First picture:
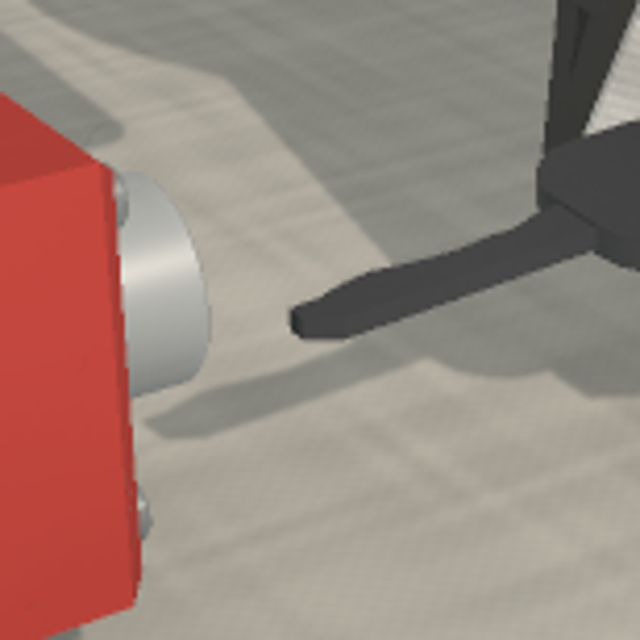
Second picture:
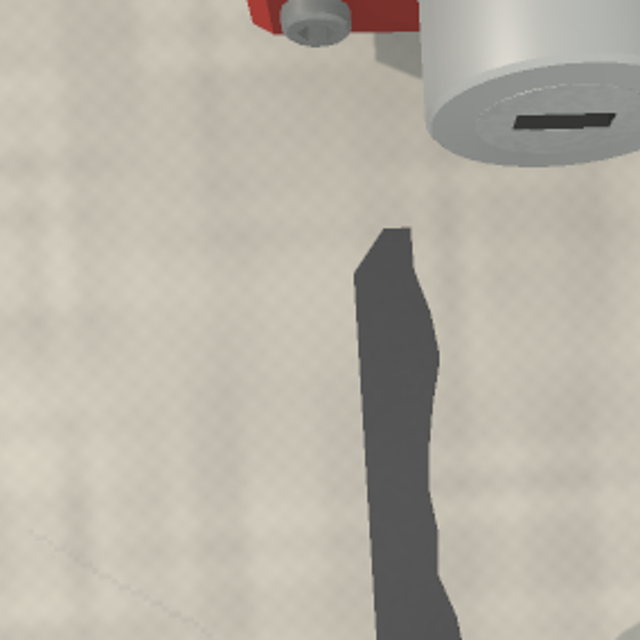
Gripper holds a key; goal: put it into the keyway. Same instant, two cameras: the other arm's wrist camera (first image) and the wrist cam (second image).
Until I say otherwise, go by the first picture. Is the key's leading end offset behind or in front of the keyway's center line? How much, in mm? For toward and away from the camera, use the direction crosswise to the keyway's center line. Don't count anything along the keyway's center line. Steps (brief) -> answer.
The first picture: leading end at (295, 324), keyway at (159, 276)
The second picture: leading end at (397, 233), keyway at (563, 121)
Let g be the gap along the axis, d the offset away from the first picture's camera, and s the offset downward in the first picture
s ≈ 7.3 mm
In the first picture it looks 10.1 mm out along the axis: 0.92 g - 0.39 d + 0.01 s = 10.1
In the second picture it looks -12.1 mm across the axis (right is positive): 0.77 d - 0.64 s = -12.1
Solving: g = 6.8 mm, d = -9.6 mm
So: 9.6 mm in front

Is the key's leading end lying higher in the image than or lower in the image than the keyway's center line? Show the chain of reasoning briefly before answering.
Leading end at (295, 324), keyway at (159, 276)
Gap along the axis ≈ 6.8 mm
Pushed straight in, it lands at (225, 344)
Its miss has a component of 84.4 px toward the bottom of the picture
Scale that way ≈ 11.51 px/mm
Offset = 84.4 / 11.51 = 7.3 mm
So: lower

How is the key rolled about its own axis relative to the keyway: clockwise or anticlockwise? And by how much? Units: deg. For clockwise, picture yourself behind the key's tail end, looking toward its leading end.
3° anticlockwise
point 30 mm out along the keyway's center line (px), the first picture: (442, 197)
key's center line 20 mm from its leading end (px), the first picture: (484, 257)
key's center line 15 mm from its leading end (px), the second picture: (410, 444)
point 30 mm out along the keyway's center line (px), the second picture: (586, 550)
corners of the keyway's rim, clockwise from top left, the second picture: (517, 114), (617, 112), (608, 127), (511, 130)
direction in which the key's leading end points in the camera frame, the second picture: [-0.06, -1.00, 0.02]
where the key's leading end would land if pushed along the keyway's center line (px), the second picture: (392, 136)
